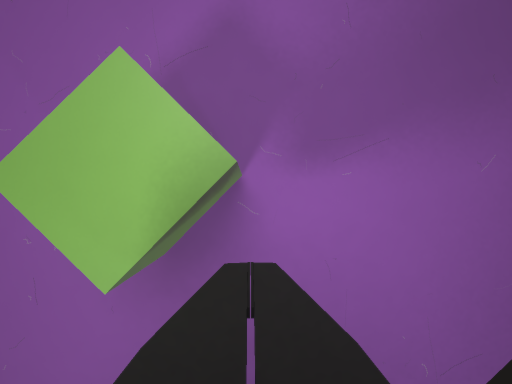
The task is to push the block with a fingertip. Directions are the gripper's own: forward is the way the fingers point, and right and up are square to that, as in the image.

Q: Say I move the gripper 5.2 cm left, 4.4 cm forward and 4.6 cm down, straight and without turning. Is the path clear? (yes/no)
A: no
